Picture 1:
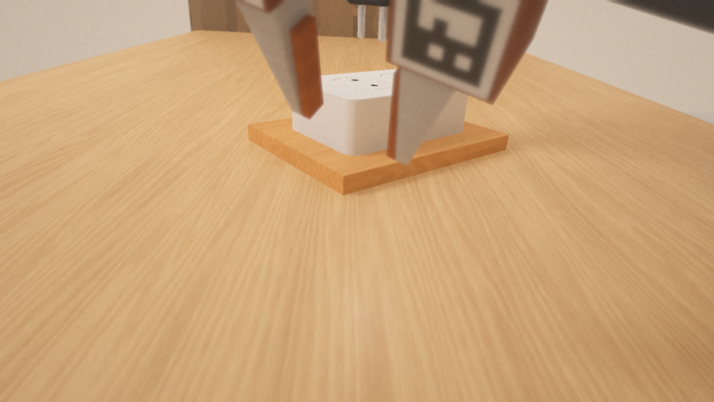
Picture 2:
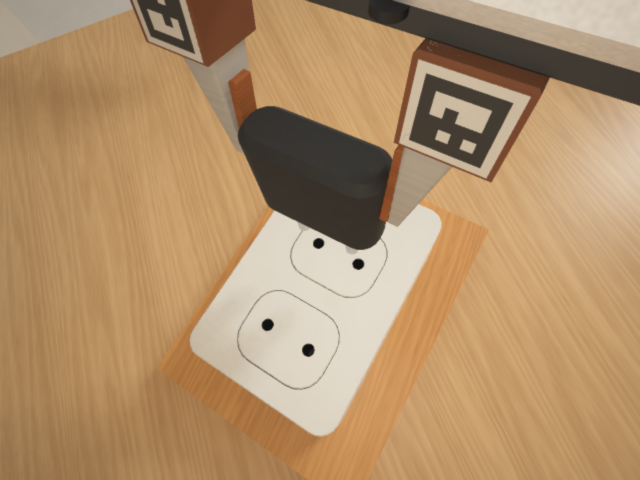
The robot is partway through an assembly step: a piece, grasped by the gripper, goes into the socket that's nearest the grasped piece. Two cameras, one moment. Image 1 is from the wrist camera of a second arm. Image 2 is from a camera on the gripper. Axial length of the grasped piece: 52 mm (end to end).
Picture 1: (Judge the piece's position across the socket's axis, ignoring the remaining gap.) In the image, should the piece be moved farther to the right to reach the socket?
No

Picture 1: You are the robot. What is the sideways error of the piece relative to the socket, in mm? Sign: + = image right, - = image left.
+3 mm

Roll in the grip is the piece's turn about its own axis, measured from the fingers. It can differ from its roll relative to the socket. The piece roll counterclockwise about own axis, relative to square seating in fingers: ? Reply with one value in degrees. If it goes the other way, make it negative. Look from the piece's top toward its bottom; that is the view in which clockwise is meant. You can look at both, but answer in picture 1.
1

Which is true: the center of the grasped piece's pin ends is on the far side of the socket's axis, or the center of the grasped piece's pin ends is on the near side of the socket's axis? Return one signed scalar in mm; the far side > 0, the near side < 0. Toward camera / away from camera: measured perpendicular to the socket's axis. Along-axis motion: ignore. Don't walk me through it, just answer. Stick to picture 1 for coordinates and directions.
2

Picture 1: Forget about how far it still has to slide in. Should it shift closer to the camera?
Yes

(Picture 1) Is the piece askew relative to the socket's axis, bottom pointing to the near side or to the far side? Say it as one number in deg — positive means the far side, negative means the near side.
1
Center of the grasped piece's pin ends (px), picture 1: (371, 38)
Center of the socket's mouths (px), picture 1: (364, 82)
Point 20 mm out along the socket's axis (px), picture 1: (366, 48)
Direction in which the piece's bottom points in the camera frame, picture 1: [-0.01, 0.90, 0.44]
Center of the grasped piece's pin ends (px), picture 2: (328, 237)
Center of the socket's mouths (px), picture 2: (338, 253)
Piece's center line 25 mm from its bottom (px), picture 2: (321, 202)
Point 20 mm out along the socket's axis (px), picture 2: (334, 234)
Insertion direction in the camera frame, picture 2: [0.11, 0.37, 0.92]
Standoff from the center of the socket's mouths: 25 mm
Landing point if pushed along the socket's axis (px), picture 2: (333, 261)
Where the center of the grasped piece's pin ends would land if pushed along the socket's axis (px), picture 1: (368, 82)
